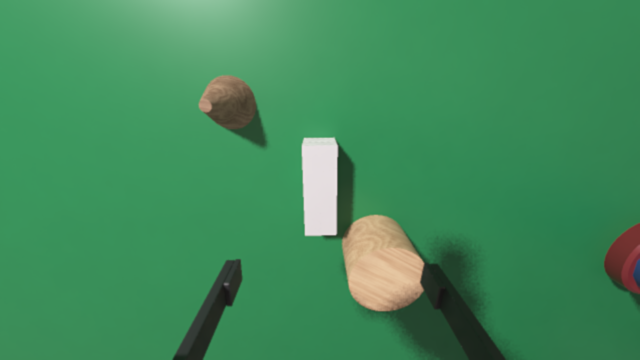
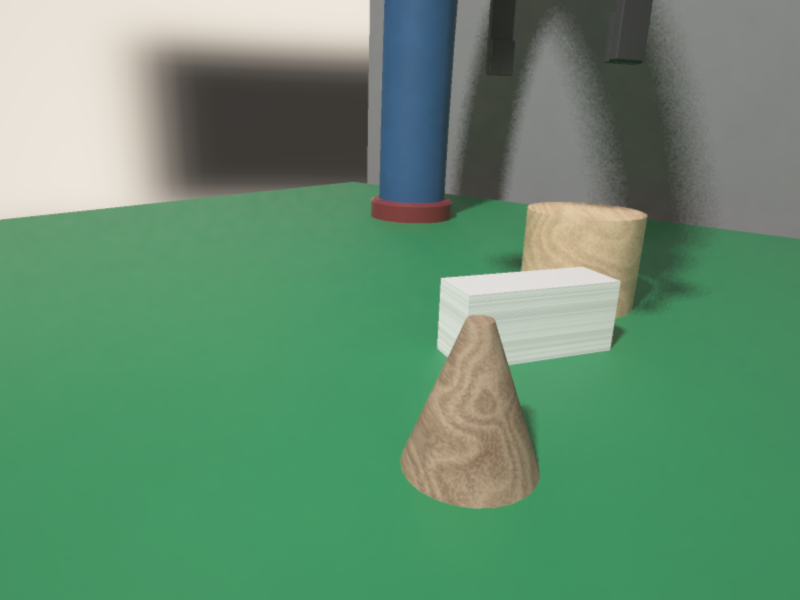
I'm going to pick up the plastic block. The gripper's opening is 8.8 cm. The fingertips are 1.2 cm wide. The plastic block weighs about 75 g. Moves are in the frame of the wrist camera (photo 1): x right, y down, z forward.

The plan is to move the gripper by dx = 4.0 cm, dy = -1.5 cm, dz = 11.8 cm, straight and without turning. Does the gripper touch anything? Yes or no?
Yes

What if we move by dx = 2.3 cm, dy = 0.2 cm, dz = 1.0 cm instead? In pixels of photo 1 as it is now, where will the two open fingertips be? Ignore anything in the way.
(290, 267) and (456, 270)

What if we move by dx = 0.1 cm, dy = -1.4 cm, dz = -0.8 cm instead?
(239, 245) and (431, 249)

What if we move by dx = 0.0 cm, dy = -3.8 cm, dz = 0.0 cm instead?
(242, 191) and (421, 196)

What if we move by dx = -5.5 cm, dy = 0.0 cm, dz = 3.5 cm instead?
(172, 248) and (311, 251)
